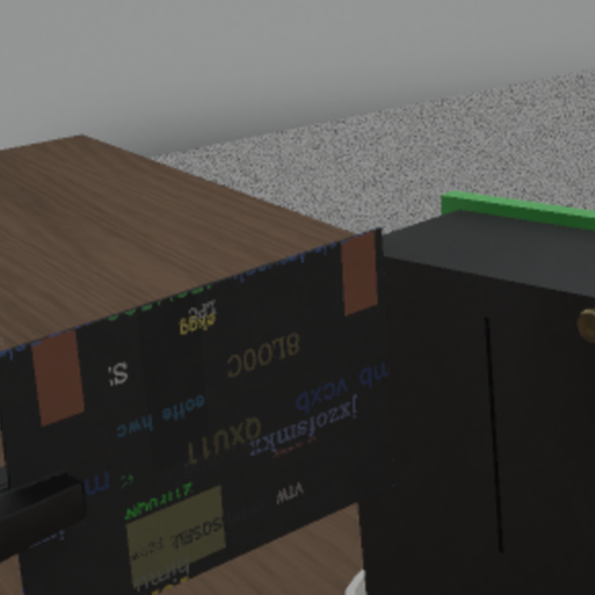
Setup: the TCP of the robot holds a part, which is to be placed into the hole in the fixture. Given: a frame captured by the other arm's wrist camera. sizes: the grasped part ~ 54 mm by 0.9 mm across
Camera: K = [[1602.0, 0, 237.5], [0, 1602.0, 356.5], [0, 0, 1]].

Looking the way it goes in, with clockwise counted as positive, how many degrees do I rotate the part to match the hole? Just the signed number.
-3
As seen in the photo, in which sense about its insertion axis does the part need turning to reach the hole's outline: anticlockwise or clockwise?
anticlockwise
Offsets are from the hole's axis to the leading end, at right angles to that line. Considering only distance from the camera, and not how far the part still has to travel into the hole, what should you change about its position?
Move it farther from the camera
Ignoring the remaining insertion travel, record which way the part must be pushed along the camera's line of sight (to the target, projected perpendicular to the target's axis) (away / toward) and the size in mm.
Away, 16.0 mm
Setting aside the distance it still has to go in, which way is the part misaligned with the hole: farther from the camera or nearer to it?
Nearer
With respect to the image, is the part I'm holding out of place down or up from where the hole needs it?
up
